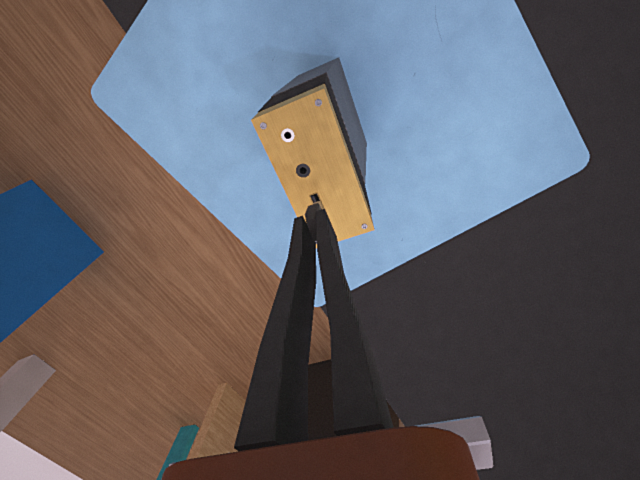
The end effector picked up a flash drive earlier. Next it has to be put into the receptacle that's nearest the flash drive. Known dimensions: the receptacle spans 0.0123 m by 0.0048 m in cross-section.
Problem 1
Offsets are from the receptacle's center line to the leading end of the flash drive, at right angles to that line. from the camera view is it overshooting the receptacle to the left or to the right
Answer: to the right
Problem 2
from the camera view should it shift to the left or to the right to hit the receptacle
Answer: to the left
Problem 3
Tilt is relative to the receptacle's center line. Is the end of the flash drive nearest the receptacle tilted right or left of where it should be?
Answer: right
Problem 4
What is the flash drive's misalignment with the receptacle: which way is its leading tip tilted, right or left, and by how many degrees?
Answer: Right, 4.5 degrees
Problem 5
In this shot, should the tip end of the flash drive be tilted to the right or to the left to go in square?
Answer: It should be tilted to the left.
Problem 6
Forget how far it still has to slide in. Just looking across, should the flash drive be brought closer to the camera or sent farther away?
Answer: farther away
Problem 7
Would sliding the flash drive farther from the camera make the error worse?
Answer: No
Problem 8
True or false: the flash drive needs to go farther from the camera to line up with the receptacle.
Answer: True
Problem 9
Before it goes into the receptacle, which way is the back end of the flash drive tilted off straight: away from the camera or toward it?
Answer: The back end is tilted 6.3° toward the camera.
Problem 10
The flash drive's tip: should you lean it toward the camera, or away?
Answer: toward
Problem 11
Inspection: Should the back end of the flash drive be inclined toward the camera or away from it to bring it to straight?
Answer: The back end should be inclined 6.3° away from the camera.
